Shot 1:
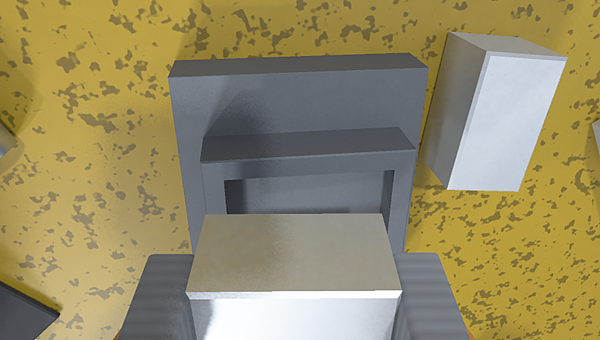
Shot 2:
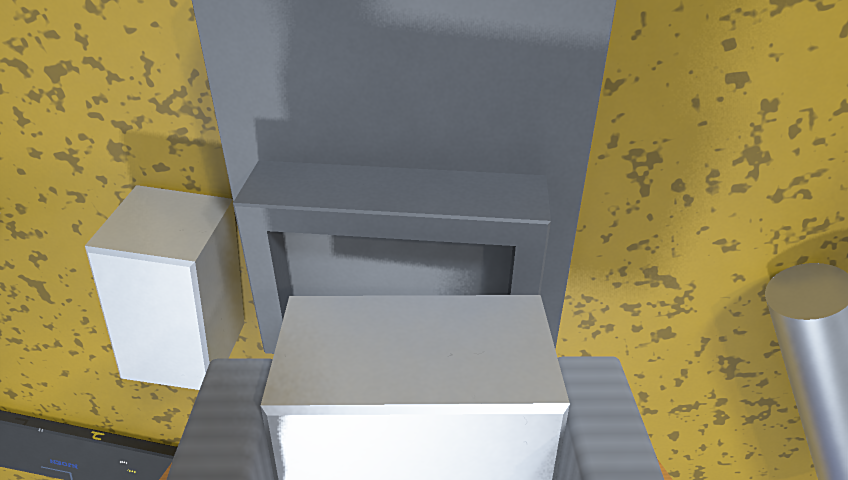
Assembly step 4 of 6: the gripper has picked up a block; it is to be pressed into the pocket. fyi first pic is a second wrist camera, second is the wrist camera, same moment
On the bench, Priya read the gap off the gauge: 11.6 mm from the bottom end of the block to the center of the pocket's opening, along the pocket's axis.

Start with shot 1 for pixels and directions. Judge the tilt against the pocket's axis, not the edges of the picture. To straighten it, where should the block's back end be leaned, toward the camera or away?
It should be leaned toward the camera.
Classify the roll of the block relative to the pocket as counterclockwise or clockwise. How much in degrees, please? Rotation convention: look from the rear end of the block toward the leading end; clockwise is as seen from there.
0°
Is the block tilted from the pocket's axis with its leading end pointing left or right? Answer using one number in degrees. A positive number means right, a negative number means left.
7
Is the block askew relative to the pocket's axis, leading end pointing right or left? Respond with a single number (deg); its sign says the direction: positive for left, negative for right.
-7
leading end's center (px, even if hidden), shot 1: (293, 248)
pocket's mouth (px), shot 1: (310, 218)
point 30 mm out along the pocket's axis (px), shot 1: (332, 304)
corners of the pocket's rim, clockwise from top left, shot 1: (223, 180), (394, 169), (385, 250), (231, 263)
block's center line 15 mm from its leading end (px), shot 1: (294, 299)
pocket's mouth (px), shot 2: (391, 295)
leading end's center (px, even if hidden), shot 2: (415, 345)
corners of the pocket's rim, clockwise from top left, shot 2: (266, 231), (515, 246), (504, 352), (285, 336)
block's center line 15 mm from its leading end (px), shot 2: (415, 417)
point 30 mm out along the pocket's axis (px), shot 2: (361, 438)
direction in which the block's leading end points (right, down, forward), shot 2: [-0.01, -0.54, 0.84]
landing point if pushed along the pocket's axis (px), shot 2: (422, 297)
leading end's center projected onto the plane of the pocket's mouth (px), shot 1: (288, 219)
